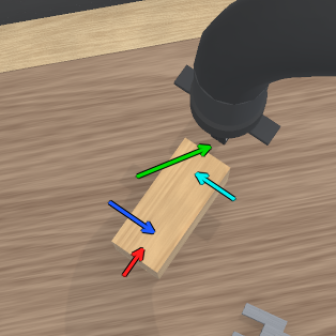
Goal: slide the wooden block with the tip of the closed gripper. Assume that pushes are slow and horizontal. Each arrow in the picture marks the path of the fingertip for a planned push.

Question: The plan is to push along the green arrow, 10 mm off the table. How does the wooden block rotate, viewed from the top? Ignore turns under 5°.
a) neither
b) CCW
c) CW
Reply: c
